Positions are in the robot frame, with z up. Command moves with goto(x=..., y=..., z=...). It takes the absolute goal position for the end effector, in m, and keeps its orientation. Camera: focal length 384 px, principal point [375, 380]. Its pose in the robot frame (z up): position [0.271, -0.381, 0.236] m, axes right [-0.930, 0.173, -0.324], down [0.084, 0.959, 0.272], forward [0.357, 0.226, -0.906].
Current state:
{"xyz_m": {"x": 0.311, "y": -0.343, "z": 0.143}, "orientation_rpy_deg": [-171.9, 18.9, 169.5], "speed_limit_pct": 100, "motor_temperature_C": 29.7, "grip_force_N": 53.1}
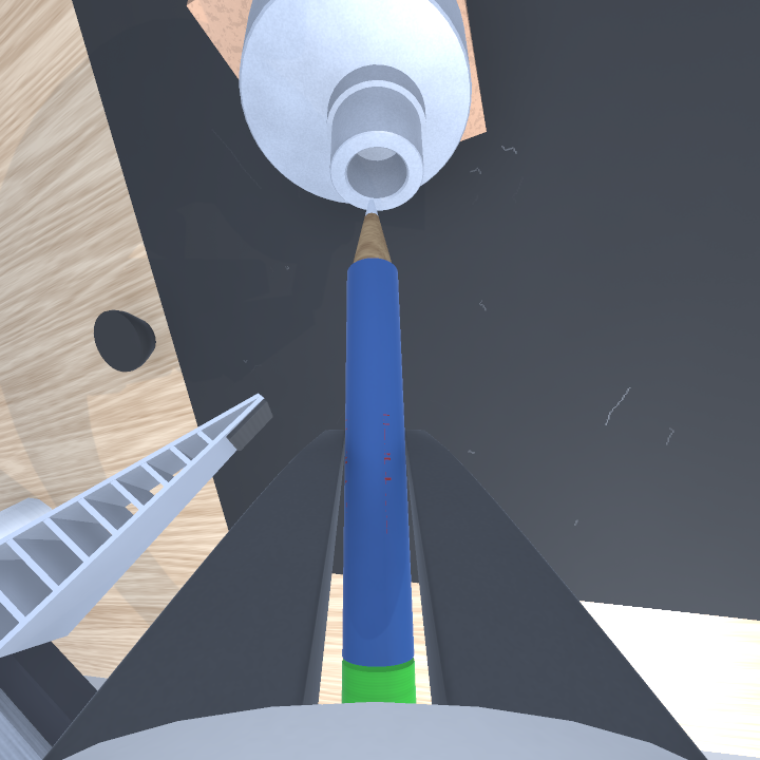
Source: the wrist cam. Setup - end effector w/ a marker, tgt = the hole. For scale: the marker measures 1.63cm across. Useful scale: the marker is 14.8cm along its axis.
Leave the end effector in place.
goto(x=0.311, y=-0.343, z=0.143)

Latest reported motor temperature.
29.7 C

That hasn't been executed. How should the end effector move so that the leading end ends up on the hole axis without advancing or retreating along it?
goto(x=0.310, y=-0.341, z=0.141)
